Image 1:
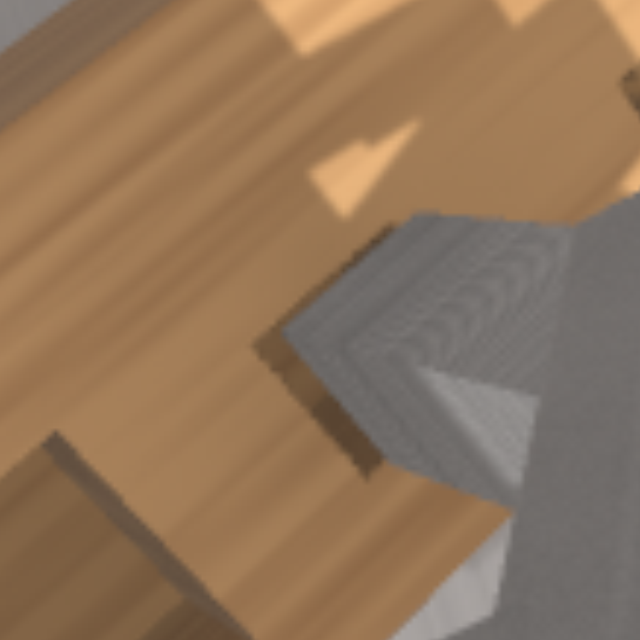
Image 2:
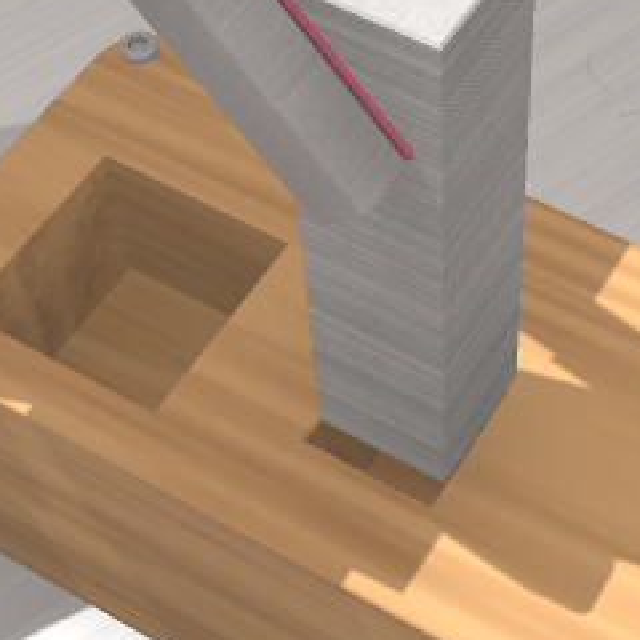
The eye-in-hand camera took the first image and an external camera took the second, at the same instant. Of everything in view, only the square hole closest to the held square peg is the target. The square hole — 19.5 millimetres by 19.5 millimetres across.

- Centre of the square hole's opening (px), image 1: (380, 351)
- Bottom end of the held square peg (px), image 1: (402, 338)
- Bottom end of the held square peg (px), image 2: (418, 398)
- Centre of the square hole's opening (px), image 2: (405, 416)
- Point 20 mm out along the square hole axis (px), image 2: (402, 332)
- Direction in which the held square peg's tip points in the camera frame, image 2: [-0.01, 0.64, 0.77]
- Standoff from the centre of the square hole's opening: 4.4 mm
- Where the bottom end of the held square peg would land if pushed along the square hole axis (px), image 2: (419, 415)
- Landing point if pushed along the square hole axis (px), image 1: (386, 334)
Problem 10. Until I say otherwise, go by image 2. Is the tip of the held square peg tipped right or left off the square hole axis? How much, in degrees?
0°
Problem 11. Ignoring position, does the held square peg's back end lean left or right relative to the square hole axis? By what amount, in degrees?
0°
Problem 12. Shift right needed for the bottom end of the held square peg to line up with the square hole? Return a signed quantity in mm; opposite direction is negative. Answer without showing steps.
-1.9
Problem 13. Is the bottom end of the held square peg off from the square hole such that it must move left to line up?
Yes
